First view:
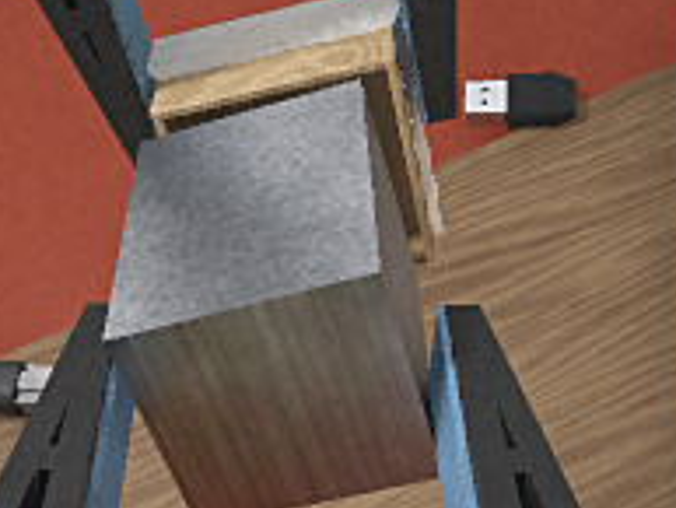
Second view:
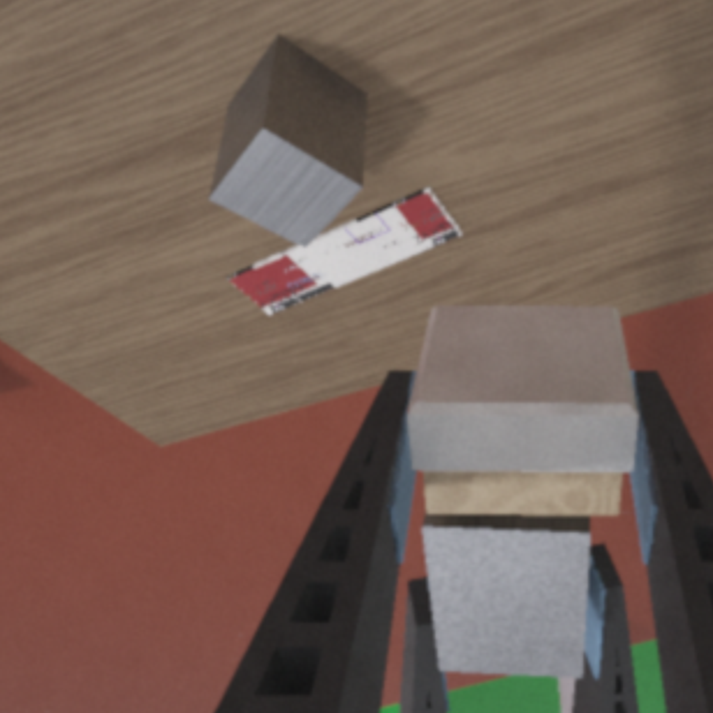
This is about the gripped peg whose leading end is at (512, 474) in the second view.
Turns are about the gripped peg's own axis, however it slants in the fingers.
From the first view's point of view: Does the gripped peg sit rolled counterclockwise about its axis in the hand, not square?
yes
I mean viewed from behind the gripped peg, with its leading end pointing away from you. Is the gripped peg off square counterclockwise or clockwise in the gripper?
counterclockwise
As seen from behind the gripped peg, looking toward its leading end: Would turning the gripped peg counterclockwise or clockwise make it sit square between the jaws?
clockwise
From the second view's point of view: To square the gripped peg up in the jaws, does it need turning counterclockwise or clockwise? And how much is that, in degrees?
counterclockwise, 17°
